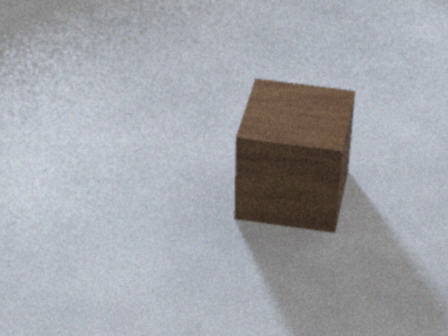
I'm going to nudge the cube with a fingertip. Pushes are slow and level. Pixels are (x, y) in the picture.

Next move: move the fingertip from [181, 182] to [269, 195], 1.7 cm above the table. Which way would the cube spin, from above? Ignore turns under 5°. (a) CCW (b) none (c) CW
a

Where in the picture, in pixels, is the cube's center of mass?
[294, 154]

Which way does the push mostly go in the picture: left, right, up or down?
right
